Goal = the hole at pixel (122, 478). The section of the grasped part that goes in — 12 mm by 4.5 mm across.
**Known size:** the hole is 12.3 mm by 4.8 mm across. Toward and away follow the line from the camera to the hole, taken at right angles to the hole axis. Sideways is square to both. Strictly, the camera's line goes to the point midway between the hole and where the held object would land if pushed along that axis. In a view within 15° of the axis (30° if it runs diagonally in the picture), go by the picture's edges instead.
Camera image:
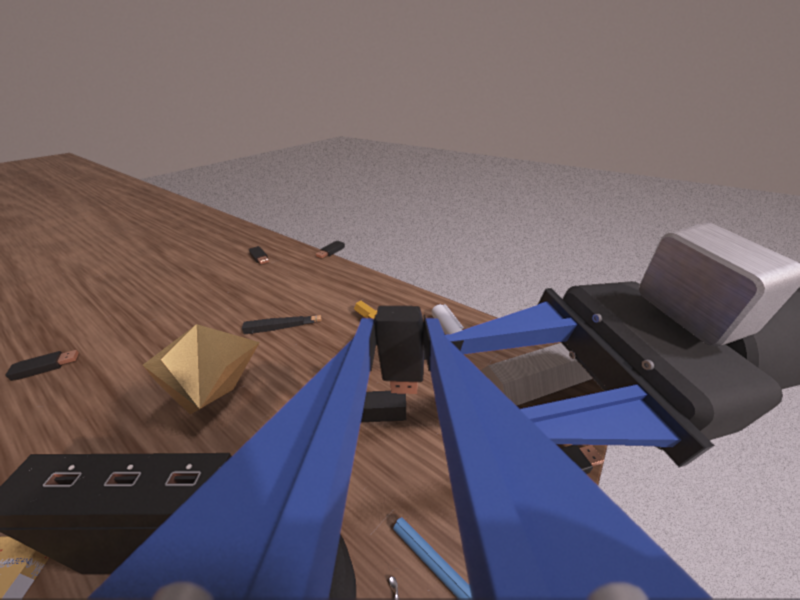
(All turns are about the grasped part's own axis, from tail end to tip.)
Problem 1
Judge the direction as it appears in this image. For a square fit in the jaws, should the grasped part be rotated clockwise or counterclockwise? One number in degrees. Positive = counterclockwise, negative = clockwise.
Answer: 5
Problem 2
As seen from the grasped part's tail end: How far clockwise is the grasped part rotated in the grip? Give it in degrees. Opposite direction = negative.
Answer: 5
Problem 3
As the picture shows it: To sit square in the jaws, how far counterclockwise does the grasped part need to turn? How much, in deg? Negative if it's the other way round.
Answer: 5
